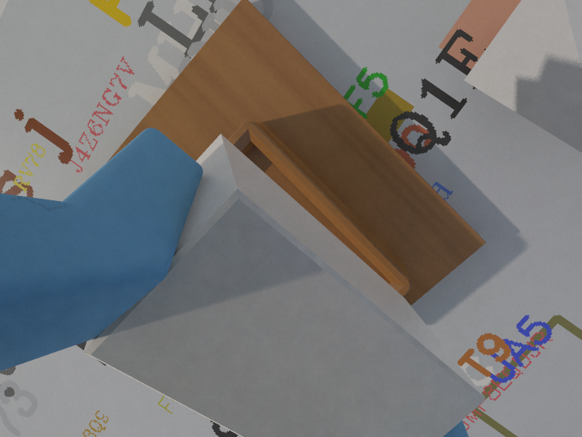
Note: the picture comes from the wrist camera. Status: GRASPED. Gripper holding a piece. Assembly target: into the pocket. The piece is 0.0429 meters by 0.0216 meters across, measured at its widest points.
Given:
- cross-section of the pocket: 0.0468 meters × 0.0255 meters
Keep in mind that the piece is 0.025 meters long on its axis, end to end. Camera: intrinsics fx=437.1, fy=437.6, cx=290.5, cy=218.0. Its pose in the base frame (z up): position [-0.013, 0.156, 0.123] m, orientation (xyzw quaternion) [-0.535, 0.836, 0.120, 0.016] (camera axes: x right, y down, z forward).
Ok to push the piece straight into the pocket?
No. Swing the piece's rear end 21° left and 12° toward the top of the picture, pivoting on its leading end. Shift the piece 5 mm left and 5 mm toward the bottom of the picture. Then guide it straight in.
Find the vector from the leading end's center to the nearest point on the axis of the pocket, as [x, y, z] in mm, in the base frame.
[-2.5, 6.4, 0.0]
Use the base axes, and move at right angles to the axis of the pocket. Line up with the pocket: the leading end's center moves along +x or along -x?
-x
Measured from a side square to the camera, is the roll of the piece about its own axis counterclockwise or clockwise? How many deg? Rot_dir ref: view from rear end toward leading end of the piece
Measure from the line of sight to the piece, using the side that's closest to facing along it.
Counterclockwise, 28°
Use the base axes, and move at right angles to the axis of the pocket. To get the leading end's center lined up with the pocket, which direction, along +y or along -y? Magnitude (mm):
+y, 6 mm
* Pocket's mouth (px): (282, 250)
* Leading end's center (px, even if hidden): (276, 272)
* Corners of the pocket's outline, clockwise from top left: (248, 141), (391, 285), (314, 352), (178, 217)
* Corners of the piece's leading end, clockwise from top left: (220, 138), (399, 296), (318, 373), (125, 242)
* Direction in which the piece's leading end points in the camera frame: [-0.21, -0.38, 0.90]
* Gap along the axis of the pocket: 33 mm
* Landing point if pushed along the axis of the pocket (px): (302, 230)
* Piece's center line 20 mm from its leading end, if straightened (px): (244, 324)
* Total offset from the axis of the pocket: 7 mm
